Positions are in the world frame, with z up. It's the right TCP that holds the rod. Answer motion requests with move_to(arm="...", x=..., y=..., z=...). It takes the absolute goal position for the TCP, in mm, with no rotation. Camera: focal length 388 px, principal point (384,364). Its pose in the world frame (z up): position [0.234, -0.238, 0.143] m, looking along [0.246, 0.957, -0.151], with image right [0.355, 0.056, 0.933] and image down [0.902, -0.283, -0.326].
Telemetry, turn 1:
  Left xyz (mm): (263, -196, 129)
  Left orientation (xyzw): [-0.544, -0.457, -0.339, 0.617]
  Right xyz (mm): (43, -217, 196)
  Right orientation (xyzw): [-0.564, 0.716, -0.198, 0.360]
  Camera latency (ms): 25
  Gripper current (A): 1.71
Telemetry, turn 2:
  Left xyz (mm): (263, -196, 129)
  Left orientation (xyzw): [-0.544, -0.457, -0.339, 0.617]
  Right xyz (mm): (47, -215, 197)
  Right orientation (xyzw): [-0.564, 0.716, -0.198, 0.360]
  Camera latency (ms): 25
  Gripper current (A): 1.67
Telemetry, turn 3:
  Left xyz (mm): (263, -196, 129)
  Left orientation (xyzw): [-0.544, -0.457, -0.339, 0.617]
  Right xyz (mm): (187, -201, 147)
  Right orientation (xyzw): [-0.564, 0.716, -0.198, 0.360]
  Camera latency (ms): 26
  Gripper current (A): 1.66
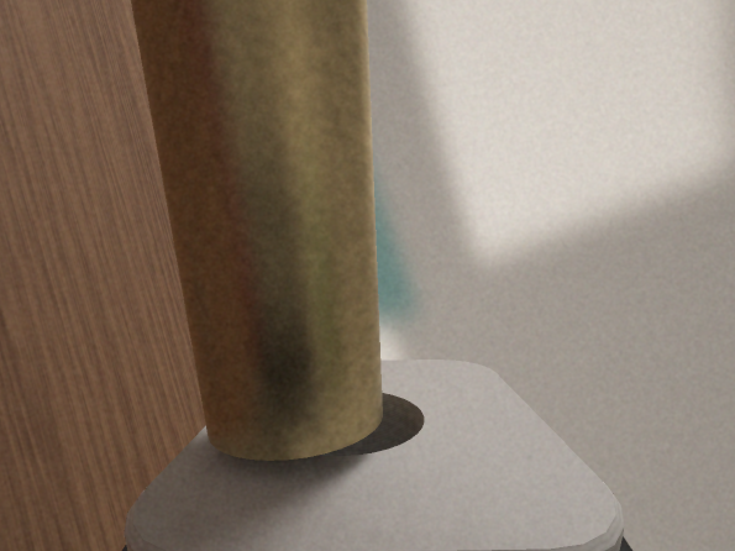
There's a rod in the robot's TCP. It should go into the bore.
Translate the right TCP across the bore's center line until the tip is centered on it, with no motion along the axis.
move_to(arm="right", x=189, y=-196, z=151)

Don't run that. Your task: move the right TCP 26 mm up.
move_to(arm="right", x=187, y=-201, z=173)

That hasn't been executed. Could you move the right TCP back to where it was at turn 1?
move_to(arm="right", x=43, y=-217, z=196)

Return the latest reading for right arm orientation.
[-0.564, 0.716, -0.198, 0.360]
